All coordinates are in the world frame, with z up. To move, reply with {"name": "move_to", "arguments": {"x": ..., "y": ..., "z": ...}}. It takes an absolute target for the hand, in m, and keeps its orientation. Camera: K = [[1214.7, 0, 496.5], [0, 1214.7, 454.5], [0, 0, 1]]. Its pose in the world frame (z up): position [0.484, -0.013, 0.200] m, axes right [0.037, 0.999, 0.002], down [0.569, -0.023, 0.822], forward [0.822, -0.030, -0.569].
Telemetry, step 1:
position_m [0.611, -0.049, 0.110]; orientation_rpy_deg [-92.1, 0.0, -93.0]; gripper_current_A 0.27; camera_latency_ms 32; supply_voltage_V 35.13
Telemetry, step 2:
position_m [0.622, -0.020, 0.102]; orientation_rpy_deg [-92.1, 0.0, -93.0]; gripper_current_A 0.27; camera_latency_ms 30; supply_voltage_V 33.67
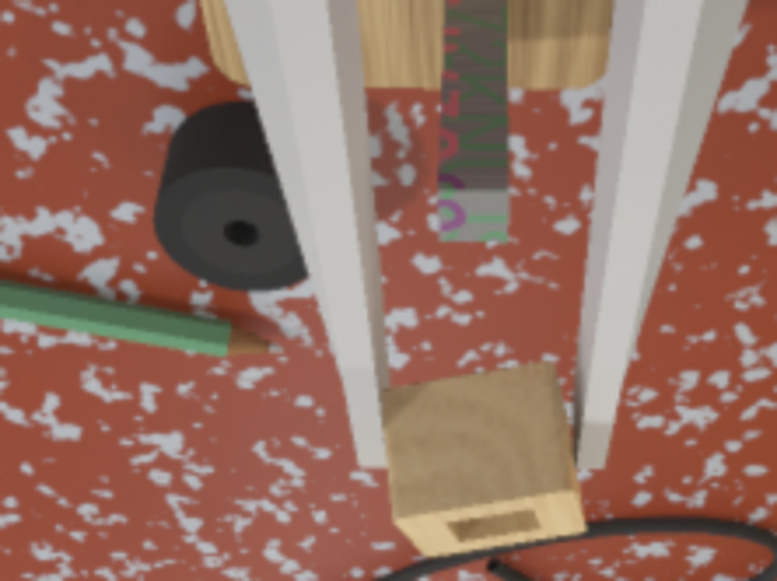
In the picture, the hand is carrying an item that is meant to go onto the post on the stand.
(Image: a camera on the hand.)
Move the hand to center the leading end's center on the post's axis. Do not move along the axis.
{"name": "move_to", "arguments": {"x": 0.627, "y": -0.021, "z": 0.102}}
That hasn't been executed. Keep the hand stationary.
{"name": "move_to", "arguments": {"x": 0.622, "y": -0.020, "z": 0.102}}
